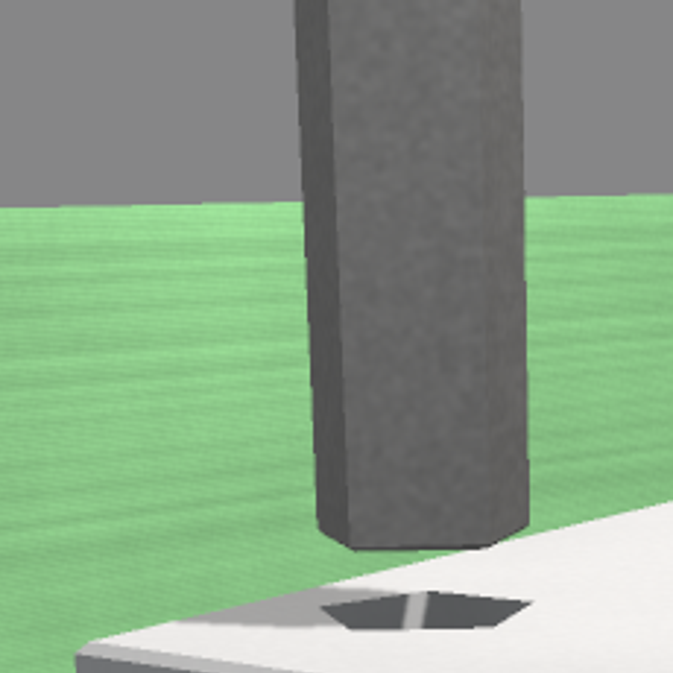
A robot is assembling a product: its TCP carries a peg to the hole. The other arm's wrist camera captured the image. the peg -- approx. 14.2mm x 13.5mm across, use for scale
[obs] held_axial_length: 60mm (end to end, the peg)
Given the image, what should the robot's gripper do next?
It's lined up and straight, so slide it straight in.

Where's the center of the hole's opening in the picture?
[424, 611]

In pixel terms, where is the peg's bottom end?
[422, 537]

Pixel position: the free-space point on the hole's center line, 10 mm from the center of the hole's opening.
[420, 459]

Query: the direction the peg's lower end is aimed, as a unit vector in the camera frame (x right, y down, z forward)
[0.02, 0.96, 0.27]

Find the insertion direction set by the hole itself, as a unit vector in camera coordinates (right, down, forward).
[0.02, 0.96, 0.27]

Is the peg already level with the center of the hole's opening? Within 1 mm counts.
No

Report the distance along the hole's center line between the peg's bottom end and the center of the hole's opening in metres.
0.0049 m

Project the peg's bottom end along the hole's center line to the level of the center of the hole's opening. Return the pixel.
[424, 611]

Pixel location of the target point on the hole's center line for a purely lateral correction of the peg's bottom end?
[422, 537]
